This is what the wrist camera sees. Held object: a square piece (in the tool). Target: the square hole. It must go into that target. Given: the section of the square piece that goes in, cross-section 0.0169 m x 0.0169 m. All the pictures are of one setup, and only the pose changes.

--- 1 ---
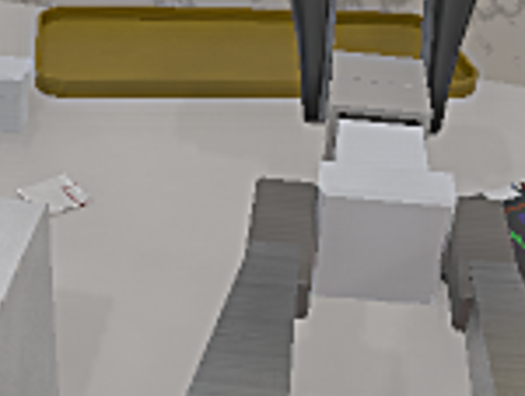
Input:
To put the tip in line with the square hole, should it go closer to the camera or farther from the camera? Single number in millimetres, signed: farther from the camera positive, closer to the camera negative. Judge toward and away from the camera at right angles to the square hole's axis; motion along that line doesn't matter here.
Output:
0.0
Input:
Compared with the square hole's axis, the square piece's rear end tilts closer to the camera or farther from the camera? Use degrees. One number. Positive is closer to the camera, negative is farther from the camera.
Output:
0
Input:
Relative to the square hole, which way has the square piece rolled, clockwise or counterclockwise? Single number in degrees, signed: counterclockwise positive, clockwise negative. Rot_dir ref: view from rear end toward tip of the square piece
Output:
0
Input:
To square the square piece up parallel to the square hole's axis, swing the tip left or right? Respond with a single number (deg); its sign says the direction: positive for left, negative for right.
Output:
0
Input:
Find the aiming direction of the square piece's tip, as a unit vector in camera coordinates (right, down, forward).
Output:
[0.00, -0.47, 0.88]
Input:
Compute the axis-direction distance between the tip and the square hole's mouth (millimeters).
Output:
2.0

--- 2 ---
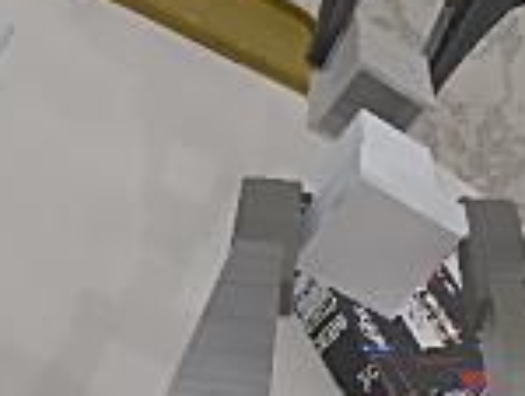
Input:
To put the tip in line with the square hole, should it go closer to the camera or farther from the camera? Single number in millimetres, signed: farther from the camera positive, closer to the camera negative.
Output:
0.0
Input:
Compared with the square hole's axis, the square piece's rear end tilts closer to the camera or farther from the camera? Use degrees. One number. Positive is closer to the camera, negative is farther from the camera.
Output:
0
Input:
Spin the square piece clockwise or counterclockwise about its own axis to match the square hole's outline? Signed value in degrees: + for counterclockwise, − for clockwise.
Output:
0
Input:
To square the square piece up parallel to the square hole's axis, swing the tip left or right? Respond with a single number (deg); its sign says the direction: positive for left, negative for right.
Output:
0
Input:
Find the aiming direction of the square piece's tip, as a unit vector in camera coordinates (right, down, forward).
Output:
[0.00, -0.46, 0.89]
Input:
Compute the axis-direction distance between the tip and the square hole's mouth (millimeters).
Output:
18.2

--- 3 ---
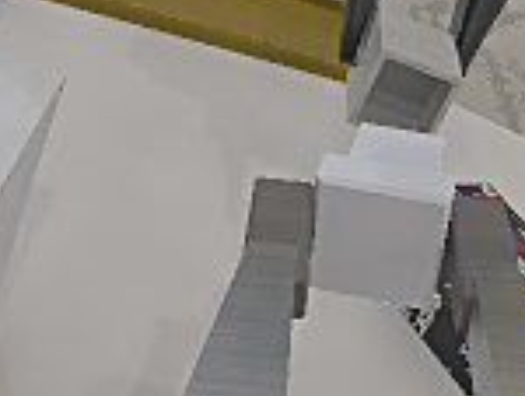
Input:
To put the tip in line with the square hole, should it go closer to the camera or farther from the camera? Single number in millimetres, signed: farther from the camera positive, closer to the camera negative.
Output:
0.5
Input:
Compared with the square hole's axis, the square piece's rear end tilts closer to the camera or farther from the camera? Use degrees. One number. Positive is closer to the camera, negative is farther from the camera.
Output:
6
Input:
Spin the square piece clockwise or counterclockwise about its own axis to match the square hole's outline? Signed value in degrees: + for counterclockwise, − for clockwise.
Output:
-17
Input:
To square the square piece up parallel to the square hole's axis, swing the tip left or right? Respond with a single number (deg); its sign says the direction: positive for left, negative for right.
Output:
9
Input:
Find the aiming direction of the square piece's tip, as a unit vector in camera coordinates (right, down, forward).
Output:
[0.17, -0.39, 0.90]
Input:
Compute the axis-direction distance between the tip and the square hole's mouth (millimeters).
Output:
29.4

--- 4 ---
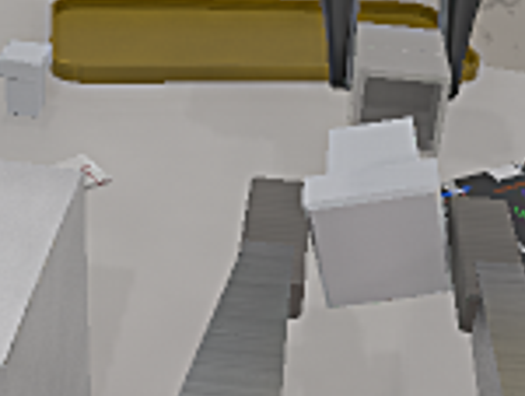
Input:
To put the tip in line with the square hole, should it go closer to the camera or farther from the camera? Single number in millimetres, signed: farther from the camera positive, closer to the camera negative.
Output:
1.4
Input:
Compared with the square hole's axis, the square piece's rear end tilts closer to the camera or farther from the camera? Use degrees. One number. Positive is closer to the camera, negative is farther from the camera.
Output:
0
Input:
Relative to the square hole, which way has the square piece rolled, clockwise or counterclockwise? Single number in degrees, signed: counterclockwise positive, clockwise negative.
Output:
16
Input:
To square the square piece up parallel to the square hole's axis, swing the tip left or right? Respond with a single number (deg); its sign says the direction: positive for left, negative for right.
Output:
0
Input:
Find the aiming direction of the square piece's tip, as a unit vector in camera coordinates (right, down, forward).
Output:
[0.00, -0.47, 0.88]
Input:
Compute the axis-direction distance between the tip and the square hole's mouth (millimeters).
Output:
20.7

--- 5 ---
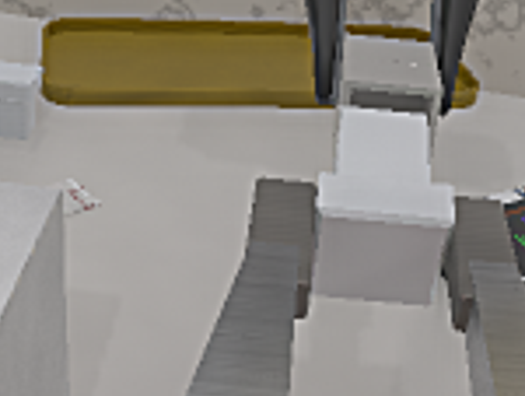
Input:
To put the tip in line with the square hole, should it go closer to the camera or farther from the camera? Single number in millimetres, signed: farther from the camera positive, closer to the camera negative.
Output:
2.2
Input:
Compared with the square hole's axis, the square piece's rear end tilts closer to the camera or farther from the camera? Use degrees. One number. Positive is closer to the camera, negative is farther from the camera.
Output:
-14
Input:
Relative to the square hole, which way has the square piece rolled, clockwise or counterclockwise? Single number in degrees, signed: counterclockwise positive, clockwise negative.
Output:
0
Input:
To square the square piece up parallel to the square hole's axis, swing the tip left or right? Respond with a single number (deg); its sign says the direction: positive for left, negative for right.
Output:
3
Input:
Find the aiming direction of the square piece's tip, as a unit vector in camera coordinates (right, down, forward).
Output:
[0.03, -0.65, 0.76]
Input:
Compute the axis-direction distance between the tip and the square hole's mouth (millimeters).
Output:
9.3

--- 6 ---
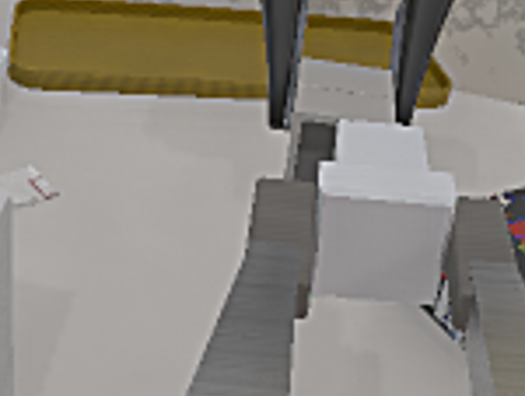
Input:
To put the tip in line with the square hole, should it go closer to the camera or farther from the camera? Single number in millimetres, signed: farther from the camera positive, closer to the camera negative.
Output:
1.0
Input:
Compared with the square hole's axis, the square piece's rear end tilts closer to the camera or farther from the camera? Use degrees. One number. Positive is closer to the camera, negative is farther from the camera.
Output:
0
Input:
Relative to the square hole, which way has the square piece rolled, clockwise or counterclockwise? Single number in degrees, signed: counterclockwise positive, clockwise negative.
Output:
3
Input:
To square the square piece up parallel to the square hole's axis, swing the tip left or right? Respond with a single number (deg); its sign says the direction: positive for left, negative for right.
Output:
0
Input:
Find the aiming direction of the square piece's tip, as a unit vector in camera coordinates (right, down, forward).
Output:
[0.00, -0.47, 0.88]
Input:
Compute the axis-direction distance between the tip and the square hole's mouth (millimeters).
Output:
0.1

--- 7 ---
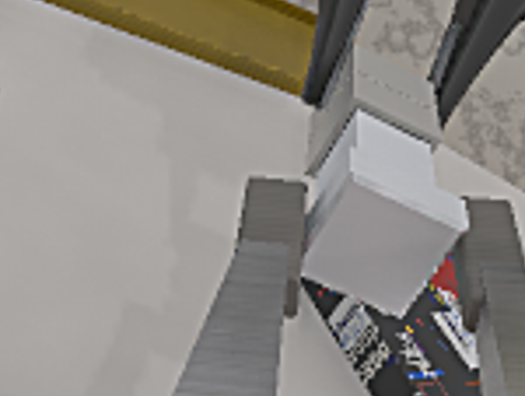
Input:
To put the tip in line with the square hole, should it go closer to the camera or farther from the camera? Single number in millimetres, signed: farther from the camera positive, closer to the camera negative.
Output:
0.0
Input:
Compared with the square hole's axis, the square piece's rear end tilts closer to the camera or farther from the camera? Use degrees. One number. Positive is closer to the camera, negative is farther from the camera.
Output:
0
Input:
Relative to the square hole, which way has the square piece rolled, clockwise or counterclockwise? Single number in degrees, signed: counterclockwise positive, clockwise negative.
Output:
0
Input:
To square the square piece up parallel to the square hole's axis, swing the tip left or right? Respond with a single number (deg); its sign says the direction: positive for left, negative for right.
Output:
0
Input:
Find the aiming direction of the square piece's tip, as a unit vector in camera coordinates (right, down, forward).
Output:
[0.00, -0.47, 0.88]
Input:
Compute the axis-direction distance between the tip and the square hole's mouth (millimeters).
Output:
0.2

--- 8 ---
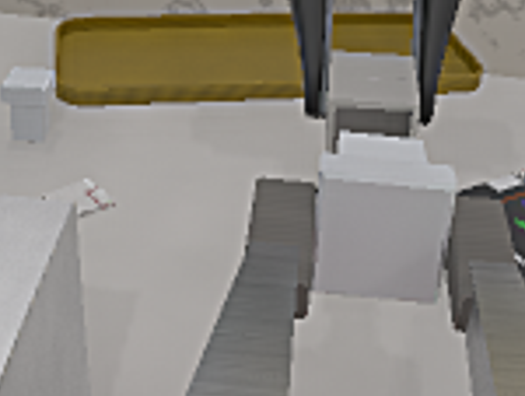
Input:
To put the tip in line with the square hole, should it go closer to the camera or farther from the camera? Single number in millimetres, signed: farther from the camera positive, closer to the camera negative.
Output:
4.5
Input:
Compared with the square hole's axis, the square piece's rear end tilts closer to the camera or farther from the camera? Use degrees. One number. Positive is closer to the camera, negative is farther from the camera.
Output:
10
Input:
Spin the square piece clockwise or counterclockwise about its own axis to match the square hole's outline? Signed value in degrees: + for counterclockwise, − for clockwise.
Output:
2
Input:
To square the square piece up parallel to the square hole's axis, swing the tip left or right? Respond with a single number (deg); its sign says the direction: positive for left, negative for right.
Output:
0
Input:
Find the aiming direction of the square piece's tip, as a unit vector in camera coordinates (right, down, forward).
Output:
[0.00, -0.31, 0.95]
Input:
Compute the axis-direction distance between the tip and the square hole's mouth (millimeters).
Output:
21.0
